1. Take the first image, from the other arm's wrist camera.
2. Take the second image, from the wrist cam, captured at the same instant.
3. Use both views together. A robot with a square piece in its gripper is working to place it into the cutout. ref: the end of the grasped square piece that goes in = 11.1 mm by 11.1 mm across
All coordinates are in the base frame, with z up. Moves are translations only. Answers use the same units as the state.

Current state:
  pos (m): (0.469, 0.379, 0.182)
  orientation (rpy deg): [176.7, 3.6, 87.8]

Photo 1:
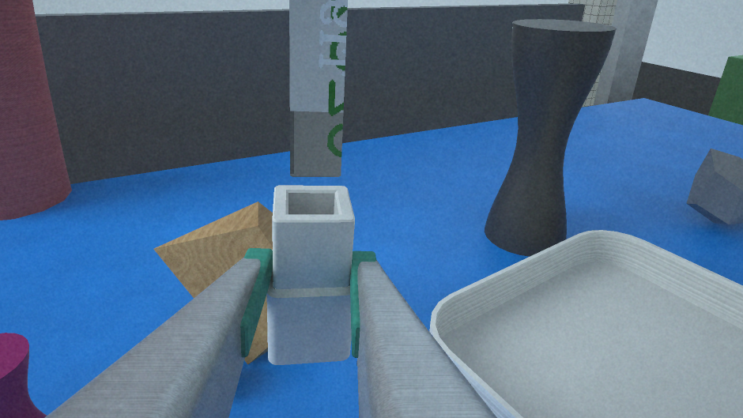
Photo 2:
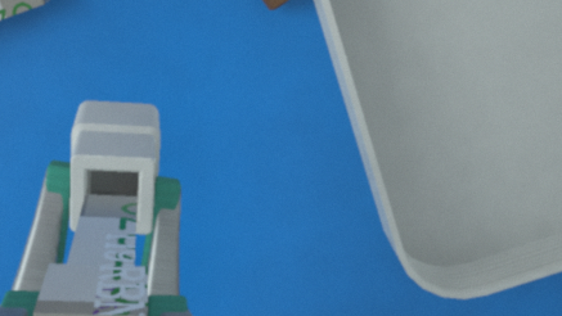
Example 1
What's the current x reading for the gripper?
0.469 m

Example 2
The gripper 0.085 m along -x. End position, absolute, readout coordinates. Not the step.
(0.384, 0.379, 0.182)
